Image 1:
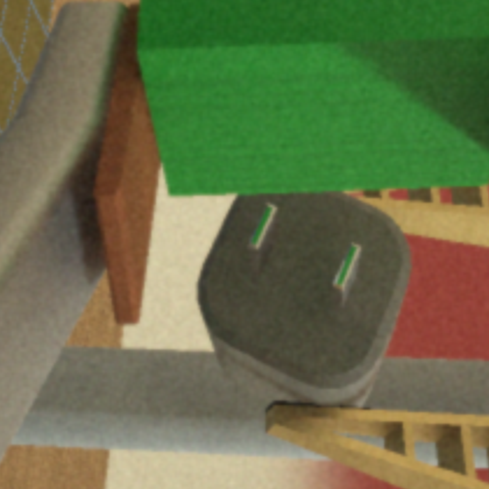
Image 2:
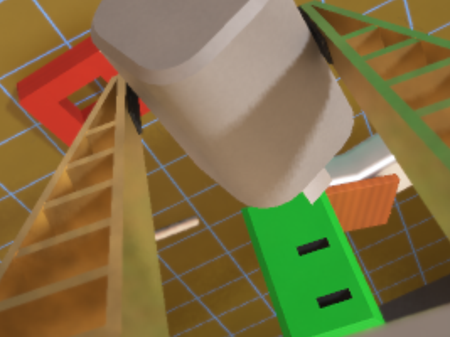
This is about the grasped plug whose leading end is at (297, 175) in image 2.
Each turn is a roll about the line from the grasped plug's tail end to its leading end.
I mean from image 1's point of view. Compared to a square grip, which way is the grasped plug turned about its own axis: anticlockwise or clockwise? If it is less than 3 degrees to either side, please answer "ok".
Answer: clockwise

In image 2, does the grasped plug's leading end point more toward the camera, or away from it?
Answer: away
